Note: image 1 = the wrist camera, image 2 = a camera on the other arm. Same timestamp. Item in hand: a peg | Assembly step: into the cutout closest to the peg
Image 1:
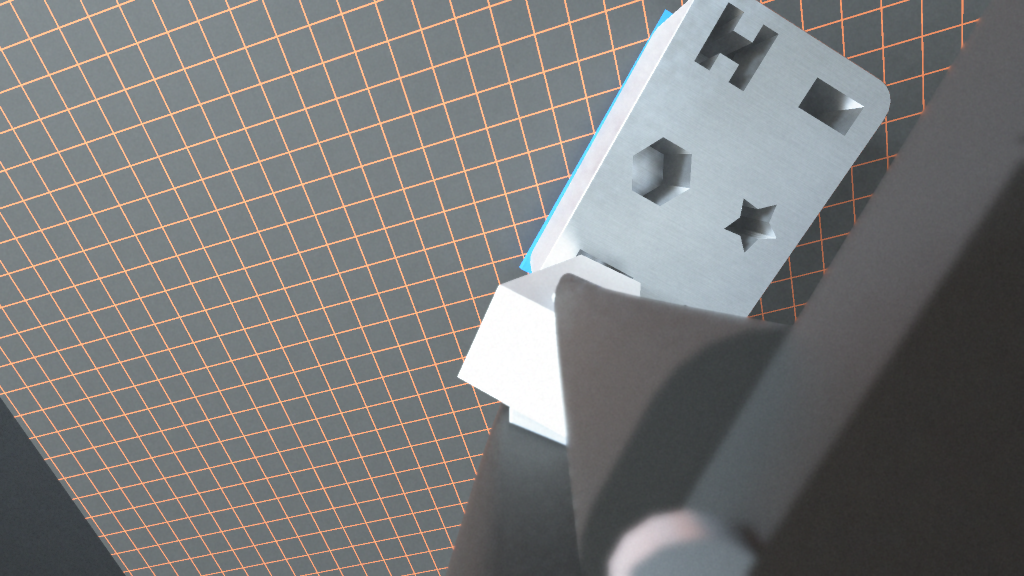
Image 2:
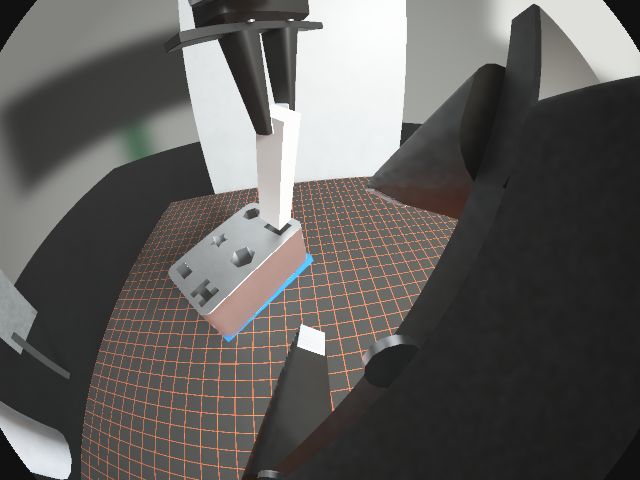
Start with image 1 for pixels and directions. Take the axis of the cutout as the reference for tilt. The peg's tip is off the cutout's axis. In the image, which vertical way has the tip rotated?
Down
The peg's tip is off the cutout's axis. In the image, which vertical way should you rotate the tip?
Up
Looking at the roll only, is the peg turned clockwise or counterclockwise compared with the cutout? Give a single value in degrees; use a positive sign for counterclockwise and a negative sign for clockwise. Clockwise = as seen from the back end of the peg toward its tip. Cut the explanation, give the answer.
4
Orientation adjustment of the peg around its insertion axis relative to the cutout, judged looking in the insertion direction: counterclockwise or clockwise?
clockwise
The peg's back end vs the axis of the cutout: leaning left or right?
Left
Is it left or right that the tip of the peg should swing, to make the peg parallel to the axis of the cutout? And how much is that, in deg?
15 degrees left
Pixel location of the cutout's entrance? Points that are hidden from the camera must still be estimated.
[595, 282]
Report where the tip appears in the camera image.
[600, 289]
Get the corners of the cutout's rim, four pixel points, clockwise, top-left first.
[580, 249], [633, 277], [610, 315], [557, 287]
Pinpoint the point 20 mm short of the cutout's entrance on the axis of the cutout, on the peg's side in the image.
[604, 295]
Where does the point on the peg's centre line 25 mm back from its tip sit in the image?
[594, 297]
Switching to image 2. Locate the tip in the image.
[275, 218]
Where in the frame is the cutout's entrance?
[277, 226]
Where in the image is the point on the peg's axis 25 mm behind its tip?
[275, 201]
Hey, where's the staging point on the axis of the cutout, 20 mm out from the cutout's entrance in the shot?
[273, 211]
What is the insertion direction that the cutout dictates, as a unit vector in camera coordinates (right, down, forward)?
[0.09, 0.70, 0.71]
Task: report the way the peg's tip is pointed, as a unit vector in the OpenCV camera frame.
[-0.15, 0.56, 0.81]
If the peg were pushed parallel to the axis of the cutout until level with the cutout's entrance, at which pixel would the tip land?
[277, 226]
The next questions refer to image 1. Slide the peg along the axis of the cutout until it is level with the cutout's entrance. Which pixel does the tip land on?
[595, 282]
